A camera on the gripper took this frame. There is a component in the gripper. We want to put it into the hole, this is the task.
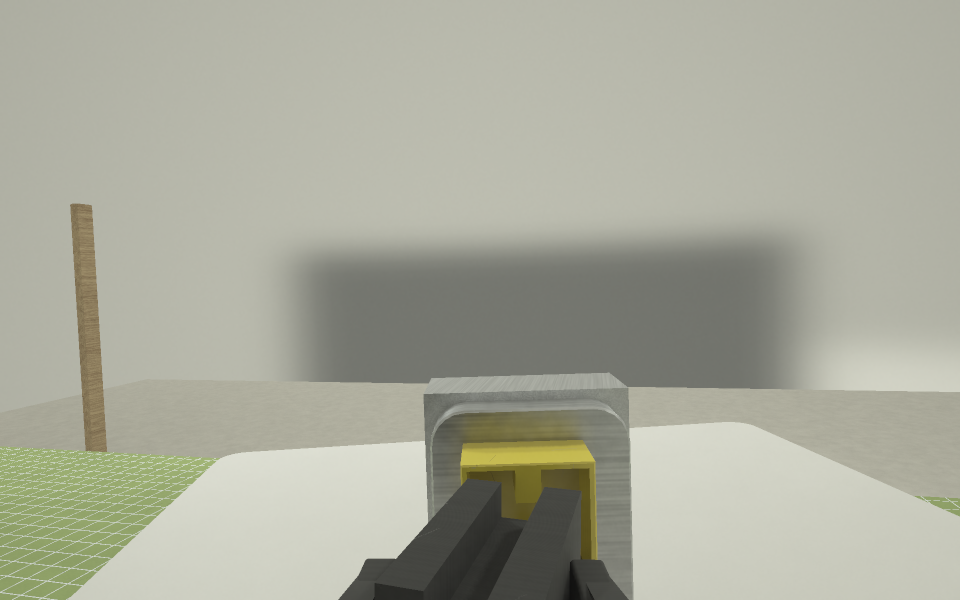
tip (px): x=522, y=541
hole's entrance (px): x=529, y=530
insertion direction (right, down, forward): [0.01, -0.04, 1.00]
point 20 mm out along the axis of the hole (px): x=537, y=572
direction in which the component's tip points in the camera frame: [0.29, -0.05, 0.96]
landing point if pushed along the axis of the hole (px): x=519, y=522
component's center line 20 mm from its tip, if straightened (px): x=529, y=589
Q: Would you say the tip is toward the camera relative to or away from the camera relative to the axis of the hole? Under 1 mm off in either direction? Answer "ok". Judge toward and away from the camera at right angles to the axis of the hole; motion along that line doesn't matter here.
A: toward
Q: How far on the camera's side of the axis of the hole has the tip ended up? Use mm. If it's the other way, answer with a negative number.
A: +2.3
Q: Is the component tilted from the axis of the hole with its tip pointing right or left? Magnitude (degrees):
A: right, 16 degrees
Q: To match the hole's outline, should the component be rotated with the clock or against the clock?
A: against
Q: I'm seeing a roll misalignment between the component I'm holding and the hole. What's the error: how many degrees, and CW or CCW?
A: 2° CW
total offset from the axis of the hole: 3.1 mm
